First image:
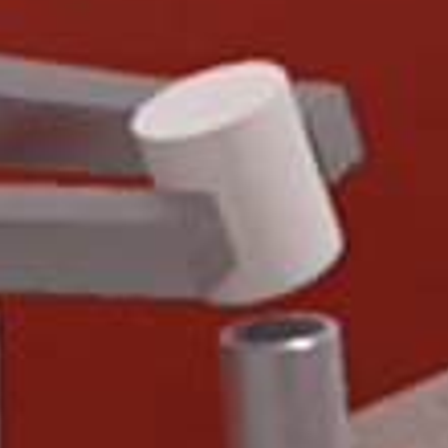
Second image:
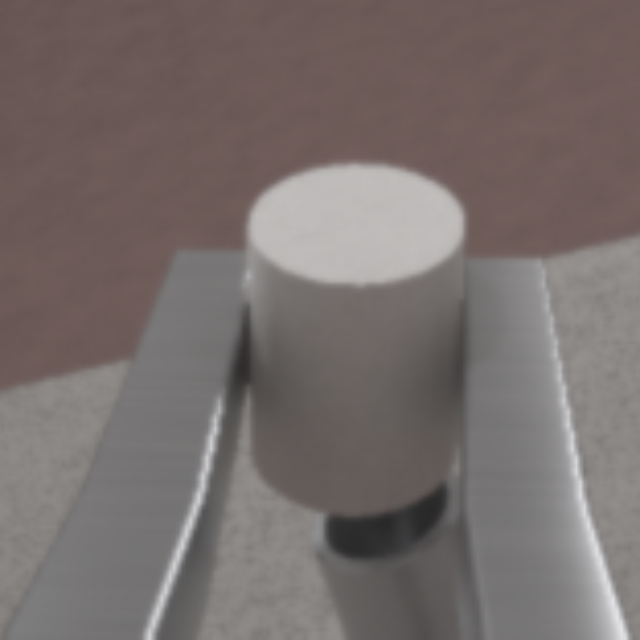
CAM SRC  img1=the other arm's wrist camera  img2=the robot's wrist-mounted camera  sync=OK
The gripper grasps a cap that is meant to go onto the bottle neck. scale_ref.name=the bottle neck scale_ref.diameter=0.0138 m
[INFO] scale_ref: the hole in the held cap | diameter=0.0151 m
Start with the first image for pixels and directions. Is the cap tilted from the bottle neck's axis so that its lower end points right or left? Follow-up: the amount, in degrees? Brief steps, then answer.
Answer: Lower end at x=267, y=264
20 mm back along its center line: x=212, y=109
If it were straight, that would be at x=251, y=91
The difference has a component of 40.4 px left
At about 9.0 px/mm, that's 40.4 / 9.0 = 4.5 mm
Its top leans asin(4.5 / 20) = 13° that way, so its lower end points right
=> right, 13°
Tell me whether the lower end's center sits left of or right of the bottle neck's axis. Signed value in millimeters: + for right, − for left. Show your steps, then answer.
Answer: Lower end at x=267, y=264, bottle neck at x=277, y=330
Gap along the axis ≈ 7.6 mm
Pushed straight on, it lands at x=273, y=328
Its miss has a component of 3.9 px left
Scale that way ≈ 8.74 px/mm
Offset = 3.9 / 8.74 = 0.4 mm
=> -0.4
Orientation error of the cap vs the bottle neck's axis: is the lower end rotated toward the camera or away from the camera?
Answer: away
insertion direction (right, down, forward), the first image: [0.09, 0.98, 0.18]
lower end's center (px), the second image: x=354, y=444
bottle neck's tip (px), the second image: x=386, y=510
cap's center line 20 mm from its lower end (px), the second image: x=356, y=233
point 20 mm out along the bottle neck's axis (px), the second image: x=315, y=310
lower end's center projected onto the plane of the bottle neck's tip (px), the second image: x=380, y=519
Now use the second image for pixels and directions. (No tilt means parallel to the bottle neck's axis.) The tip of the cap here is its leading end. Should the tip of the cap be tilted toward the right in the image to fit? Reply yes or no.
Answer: yes
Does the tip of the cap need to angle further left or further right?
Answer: Further right
